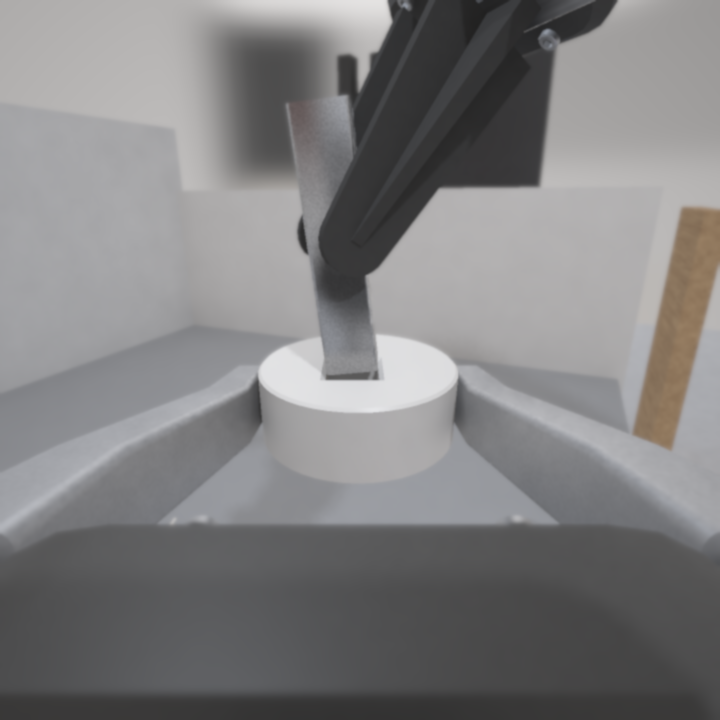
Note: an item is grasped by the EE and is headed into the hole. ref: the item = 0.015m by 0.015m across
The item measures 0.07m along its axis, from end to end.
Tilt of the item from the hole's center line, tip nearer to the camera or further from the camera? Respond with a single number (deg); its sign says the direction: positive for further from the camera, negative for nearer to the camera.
1
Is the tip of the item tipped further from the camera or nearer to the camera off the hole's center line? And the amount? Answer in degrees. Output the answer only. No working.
1 deg further
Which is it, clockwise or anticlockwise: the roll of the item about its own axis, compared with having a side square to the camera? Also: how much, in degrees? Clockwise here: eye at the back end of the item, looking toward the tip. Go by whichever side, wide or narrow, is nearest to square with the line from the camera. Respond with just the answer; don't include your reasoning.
5 deg clockwise
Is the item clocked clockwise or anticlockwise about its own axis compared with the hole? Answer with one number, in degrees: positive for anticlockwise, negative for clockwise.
-2
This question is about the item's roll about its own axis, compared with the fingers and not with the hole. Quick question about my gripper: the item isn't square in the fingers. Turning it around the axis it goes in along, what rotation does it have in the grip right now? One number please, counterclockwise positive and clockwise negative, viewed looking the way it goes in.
-23°
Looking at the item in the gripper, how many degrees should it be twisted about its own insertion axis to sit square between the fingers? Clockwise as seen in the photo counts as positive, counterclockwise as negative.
-23°
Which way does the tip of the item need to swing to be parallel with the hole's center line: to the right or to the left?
Left
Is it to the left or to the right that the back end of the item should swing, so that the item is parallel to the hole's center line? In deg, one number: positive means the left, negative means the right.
-6
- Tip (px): [353, 363]
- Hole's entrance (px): [352, 368]
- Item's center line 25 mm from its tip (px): [342, 281]
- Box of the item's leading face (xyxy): [326, 351, 378, 375]
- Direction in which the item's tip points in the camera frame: [0.11, 0.92, 0.38]
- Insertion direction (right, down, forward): [0.00, 0.93, 0.37]
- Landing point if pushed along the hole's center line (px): [353, 368]
